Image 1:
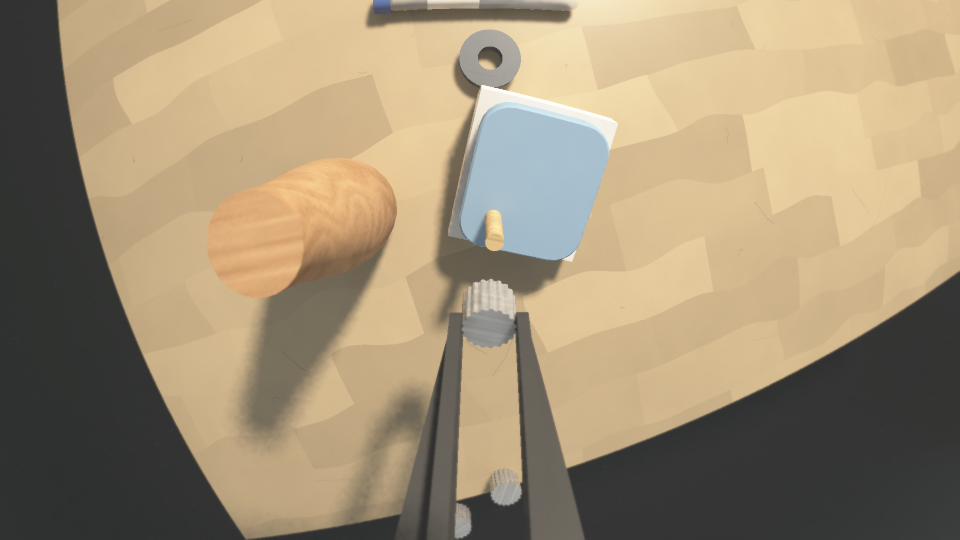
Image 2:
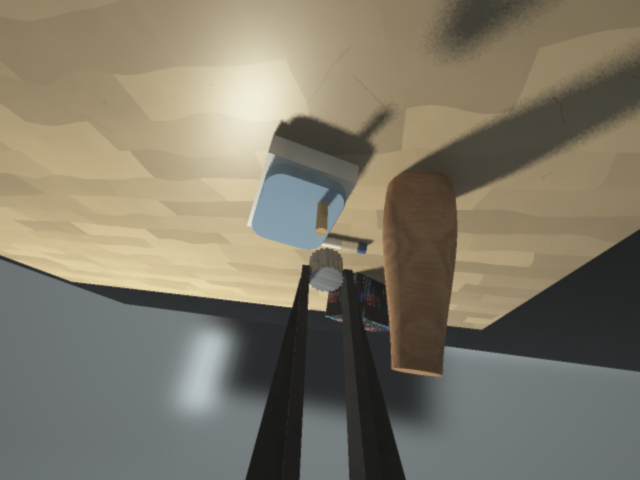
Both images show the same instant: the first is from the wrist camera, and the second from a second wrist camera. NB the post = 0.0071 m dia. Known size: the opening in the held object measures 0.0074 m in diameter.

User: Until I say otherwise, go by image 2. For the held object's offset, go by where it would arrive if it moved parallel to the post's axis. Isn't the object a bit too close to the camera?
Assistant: Yes
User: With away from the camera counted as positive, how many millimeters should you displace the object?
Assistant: 7 mm
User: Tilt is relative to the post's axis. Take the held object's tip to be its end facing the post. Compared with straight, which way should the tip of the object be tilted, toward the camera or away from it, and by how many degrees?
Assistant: Toward the camera, 9°
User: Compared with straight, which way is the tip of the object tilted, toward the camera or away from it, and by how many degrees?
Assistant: Away from the camera, 9°
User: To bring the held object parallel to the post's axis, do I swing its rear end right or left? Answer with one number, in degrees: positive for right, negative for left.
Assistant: -2
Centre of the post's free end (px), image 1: [494, 242]
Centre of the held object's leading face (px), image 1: [488, 299]
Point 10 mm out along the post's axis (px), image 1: [495, 254]
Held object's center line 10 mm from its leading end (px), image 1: [488, 320]
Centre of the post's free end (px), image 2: [321, 232]
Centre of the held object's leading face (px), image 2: [325, 260]
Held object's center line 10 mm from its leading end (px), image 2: [325, 274]
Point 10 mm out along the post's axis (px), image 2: [320, 244]
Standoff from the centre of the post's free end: 28 mm
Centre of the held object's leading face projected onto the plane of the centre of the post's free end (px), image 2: [327, 223]
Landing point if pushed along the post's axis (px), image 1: [487, 260]
